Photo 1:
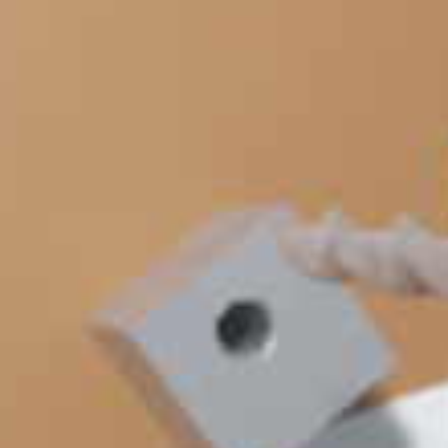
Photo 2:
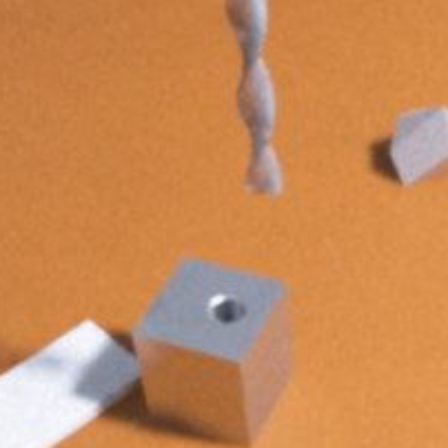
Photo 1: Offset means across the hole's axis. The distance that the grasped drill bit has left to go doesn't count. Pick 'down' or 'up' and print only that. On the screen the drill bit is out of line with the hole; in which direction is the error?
up

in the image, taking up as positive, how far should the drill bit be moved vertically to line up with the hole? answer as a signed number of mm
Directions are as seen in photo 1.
-11.6 mm

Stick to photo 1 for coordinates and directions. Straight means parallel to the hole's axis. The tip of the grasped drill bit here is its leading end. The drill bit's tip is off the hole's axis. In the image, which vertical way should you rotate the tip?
Down

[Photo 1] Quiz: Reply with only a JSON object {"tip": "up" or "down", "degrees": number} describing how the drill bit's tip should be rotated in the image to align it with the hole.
{"tip": "down", "degrees": 3}

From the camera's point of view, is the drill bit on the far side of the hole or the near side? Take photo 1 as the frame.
The near side

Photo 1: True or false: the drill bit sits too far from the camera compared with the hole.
False
